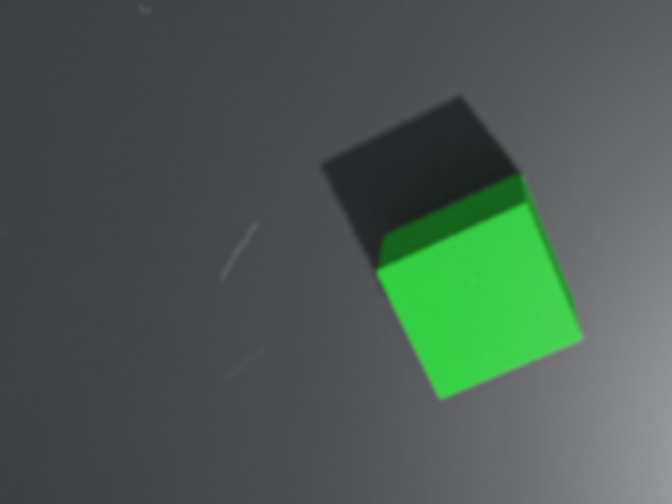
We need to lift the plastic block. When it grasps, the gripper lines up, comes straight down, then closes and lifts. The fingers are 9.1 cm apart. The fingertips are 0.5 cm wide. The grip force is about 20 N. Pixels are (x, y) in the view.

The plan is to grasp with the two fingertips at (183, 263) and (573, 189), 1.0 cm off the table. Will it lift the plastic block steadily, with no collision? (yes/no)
no
